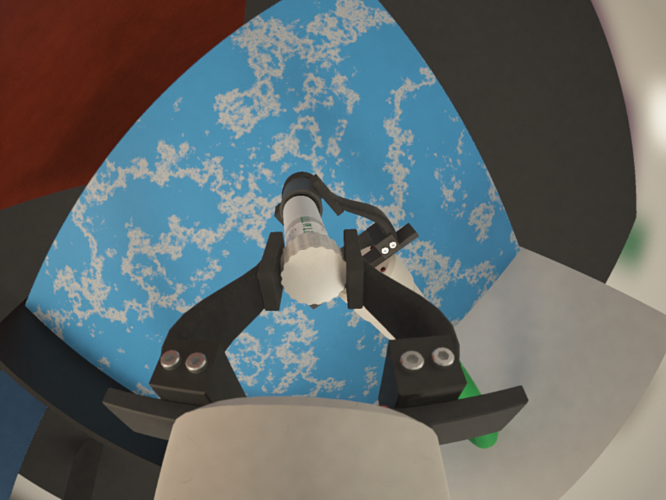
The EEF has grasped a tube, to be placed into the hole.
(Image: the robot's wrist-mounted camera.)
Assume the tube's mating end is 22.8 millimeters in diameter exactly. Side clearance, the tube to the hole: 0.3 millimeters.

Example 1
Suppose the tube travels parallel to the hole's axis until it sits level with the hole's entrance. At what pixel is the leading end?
[300, 206]
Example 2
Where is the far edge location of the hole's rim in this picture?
[300, 225]
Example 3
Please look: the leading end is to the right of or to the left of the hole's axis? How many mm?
left, 0.6 mm
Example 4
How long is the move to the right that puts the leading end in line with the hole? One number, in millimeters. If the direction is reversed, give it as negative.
0.6
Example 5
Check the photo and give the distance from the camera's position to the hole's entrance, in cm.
20.9 cm
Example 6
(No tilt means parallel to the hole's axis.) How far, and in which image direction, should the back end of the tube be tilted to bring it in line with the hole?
5° to the left
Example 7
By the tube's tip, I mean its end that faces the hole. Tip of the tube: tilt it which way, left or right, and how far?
5° to the right
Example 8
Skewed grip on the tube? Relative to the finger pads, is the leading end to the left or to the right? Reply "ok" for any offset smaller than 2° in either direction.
left
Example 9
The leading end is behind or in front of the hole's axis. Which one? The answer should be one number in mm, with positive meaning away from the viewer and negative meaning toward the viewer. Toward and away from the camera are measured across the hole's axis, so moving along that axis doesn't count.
-3.1
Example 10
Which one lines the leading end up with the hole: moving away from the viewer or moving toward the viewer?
away
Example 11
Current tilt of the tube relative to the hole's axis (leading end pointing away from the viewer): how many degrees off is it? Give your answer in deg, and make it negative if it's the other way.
1
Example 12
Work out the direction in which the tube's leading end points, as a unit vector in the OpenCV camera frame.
[-0.17, -0.44, 0.88]
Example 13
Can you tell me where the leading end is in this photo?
[300, 211]
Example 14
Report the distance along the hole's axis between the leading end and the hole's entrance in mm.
11.6 mm
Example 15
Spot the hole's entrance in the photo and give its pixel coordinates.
[301, 210]
